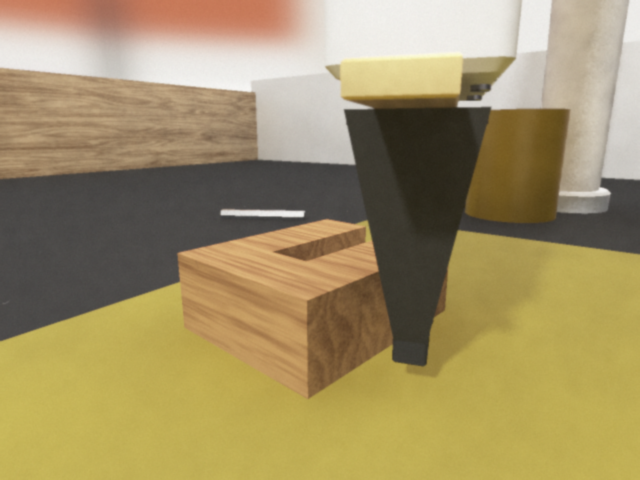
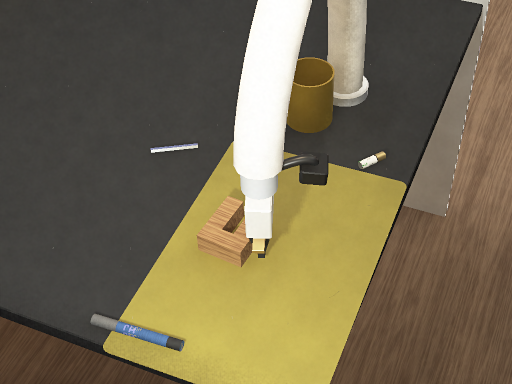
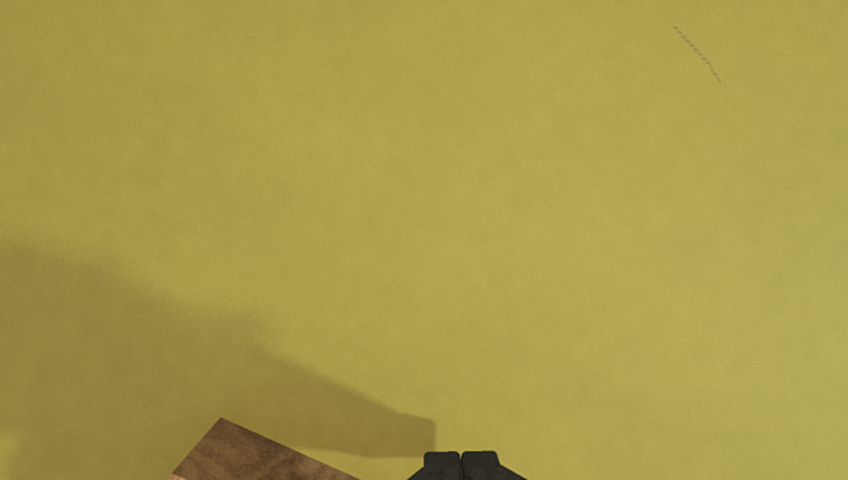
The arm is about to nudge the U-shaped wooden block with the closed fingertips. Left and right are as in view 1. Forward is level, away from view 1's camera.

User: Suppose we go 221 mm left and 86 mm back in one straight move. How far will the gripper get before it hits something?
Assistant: About 16 mm
